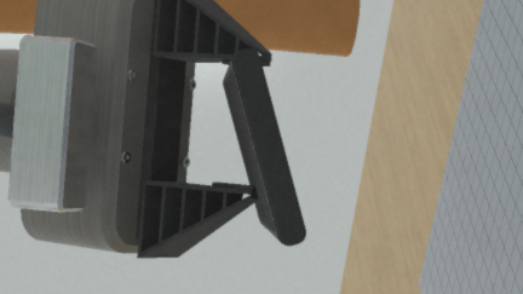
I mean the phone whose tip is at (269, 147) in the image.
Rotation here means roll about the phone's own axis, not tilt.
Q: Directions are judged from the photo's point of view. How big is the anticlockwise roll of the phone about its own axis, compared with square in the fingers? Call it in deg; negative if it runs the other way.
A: 20
